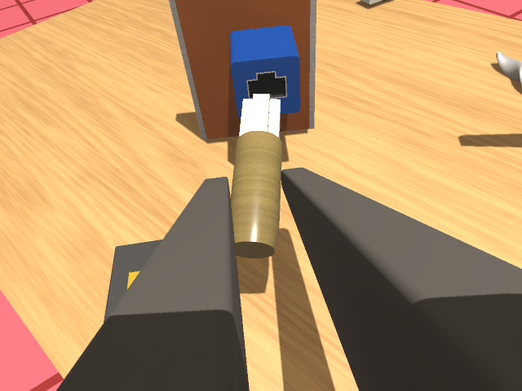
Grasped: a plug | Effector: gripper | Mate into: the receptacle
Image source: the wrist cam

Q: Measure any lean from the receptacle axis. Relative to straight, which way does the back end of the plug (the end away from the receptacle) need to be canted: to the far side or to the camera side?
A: Camera side
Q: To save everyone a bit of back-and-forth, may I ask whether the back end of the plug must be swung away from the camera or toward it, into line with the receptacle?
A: Toward
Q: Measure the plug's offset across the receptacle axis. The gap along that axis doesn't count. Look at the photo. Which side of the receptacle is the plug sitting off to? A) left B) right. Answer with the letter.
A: A
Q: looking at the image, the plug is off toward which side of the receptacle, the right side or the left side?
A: the left side
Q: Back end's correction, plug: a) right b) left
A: a
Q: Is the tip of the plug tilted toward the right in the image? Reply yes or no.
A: yes
